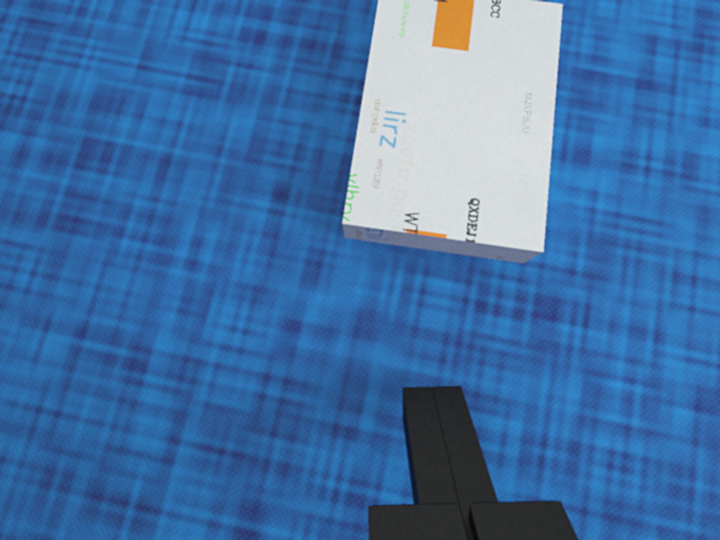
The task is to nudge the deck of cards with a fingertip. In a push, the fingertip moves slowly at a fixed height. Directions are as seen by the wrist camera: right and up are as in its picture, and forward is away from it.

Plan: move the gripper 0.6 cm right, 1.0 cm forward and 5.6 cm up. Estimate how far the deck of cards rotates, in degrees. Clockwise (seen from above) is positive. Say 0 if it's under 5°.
0

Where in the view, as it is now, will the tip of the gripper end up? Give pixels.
(443, 213)

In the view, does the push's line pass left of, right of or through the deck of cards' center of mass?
Through it
